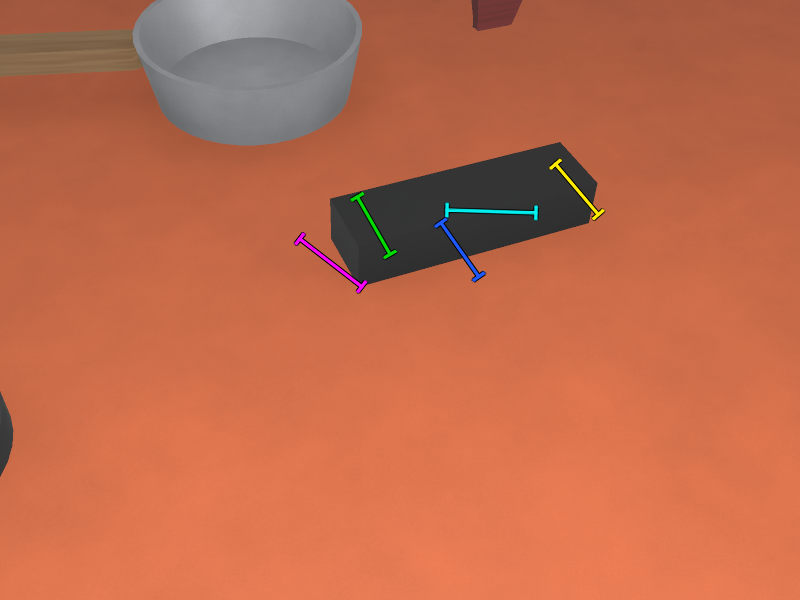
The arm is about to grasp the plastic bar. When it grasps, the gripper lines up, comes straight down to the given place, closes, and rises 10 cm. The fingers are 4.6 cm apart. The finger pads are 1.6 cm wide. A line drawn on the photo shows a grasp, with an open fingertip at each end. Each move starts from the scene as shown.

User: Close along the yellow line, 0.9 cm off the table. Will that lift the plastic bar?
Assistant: Yes

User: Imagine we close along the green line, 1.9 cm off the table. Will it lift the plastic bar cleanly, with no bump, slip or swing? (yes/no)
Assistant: yes
